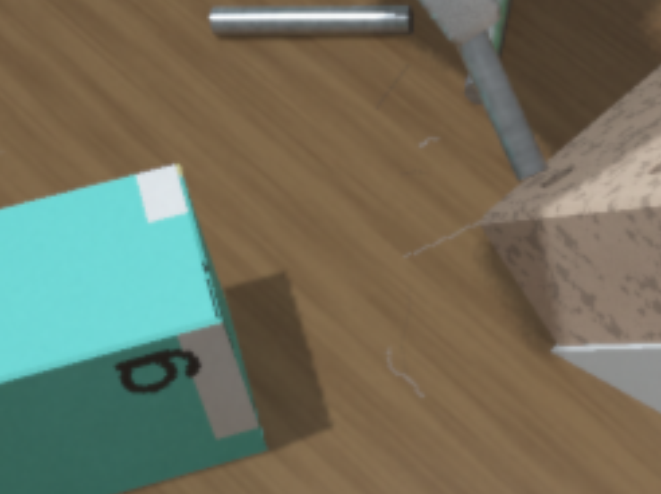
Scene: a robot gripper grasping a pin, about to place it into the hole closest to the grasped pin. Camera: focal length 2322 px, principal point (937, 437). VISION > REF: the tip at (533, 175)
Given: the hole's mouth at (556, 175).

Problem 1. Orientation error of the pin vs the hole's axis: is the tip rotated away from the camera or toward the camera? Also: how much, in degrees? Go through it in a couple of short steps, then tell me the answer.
If it were straight, the pin would be seen about 75° from end-on
It's seen about 92° from end-on
Its rear end leans 92 - 75 = 17° away from the camera, so its tip points toward the camera
Answer: Toward, 17°
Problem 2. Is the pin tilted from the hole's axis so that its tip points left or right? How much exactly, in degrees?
Left, 8°
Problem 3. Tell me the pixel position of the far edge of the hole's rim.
(554, 171)
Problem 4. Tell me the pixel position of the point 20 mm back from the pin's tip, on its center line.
(473, 44)
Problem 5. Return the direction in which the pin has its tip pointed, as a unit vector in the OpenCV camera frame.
[0.39, 0.91, 0.13]
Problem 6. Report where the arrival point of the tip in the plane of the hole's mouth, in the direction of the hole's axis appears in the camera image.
(541, 187)
